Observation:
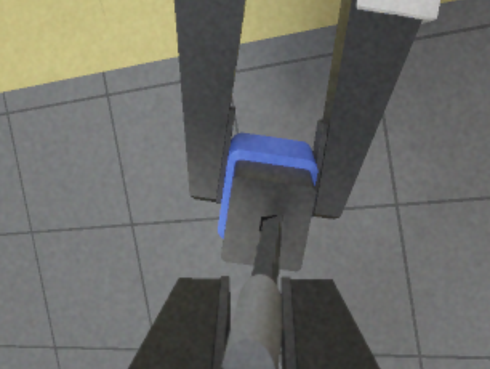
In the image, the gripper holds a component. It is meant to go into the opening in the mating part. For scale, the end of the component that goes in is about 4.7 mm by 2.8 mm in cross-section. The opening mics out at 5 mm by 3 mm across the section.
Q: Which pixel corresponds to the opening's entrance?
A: x=267, y=225
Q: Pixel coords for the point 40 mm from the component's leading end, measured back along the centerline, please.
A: x=251, y=361
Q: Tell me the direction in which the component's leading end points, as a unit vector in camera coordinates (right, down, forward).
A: [0.10, -0.25, 0.96]
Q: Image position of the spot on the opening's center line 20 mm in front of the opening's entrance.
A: x=269, y=278
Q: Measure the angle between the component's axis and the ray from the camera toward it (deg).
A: 25°
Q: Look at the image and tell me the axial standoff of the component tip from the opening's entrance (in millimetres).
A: 3 mm
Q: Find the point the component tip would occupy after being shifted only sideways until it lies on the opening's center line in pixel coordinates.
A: x=267, y=232
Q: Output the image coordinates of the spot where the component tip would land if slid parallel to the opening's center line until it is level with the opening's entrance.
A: x=274, y=219
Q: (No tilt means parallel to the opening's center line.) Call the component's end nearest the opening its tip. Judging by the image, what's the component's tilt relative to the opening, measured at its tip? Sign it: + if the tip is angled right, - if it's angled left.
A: 6°
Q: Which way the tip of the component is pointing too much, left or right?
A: It points too much to the right.
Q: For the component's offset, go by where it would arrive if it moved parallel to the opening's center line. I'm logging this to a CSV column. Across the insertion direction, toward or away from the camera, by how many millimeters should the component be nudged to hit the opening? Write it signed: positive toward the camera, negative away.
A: -1
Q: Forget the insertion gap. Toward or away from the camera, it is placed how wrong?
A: Too much toward the camera
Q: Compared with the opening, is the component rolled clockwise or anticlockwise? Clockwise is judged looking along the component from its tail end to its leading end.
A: anticlockwise
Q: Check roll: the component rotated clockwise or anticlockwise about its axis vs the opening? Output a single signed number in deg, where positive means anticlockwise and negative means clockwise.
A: 8
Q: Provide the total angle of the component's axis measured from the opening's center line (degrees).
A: 6°
